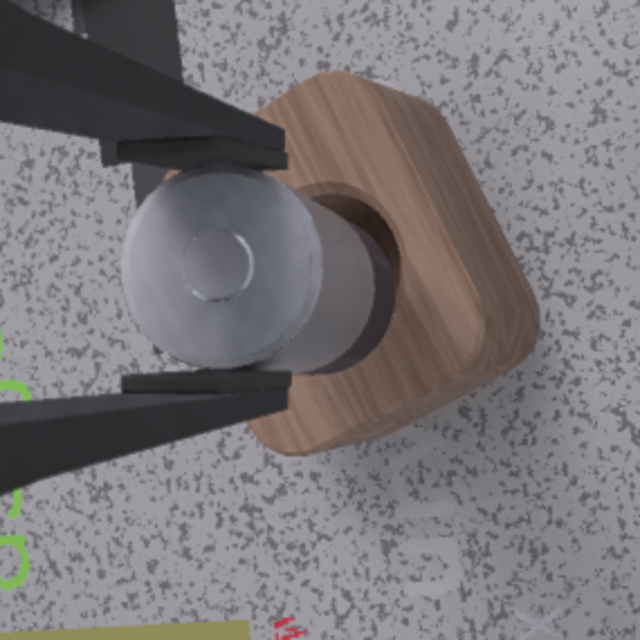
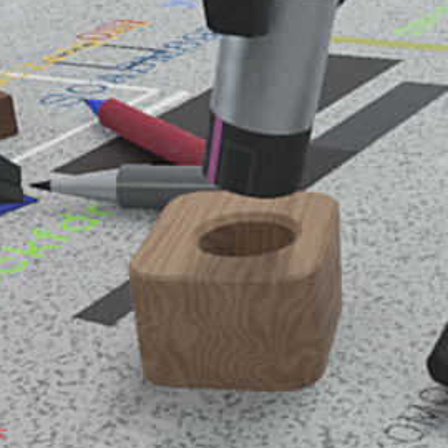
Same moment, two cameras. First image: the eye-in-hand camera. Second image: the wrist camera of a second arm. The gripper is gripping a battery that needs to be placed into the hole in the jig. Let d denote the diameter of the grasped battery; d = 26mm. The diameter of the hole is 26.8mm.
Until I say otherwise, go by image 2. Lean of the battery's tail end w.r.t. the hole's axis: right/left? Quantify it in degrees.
12.8° right

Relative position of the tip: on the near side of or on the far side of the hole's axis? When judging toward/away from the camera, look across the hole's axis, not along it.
near side

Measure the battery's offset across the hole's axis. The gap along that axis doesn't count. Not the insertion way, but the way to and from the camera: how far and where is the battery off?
8.6 mm too close to the camera

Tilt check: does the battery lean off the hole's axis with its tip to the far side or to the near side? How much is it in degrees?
5.4° to the far side

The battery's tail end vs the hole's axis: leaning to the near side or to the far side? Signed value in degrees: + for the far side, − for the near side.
-5.4

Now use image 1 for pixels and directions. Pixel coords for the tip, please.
[316, 295]

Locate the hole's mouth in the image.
[327, 268]

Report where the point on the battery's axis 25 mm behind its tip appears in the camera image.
[274, 282]

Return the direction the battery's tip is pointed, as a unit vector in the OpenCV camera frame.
[0.08, 0.02, 1.00]

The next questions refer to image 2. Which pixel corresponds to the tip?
[251, 176]

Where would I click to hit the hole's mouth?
[245, 233]

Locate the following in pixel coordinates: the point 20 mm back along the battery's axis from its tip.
[264, 101]

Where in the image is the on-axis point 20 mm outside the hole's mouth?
[240, 162]

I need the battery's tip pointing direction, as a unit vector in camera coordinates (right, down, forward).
[-0.15, 0.78, 0.61]

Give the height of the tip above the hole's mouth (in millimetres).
19.1

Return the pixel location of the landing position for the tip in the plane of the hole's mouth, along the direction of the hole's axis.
[256, 245]

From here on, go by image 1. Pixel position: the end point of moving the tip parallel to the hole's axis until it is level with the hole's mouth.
[366, 295]

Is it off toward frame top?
No

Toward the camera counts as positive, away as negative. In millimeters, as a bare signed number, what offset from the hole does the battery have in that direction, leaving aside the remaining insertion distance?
7.7

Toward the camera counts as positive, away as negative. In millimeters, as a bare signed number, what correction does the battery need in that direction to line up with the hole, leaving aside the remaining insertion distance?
-7.7

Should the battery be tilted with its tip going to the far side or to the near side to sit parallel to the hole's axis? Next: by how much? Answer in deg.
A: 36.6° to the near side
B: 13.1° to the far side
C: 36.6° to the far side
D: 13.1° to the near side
D

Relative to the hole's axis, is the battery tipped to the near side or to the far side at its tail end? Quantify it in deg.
13.1° to the near side
